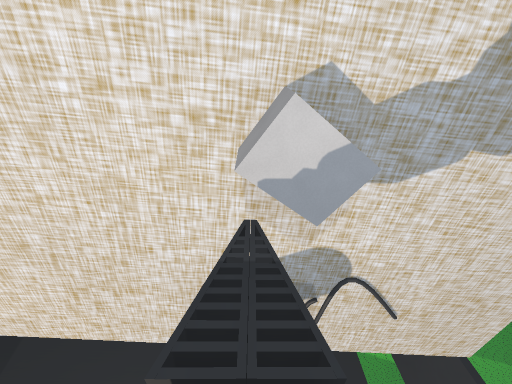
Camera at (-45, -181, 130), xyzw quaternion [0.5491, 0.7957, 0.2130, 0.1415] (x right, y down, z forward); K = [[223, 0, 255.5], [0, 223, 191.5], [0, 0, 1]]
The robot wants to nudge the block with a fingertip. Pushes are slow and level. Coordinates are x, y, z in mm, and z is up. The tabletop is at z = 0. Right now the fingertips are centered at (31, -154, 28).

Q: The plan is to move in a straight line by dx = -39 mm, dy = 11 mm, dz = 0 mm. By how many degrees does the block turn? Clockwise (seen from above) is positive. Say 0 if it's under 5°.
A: 0

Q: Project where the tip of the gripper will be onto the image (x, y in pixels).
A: (296, 174)

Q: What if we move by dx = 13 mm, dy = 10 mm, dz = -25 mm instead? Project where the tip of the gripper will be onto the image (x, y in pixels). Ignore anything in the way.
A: (257, 221)
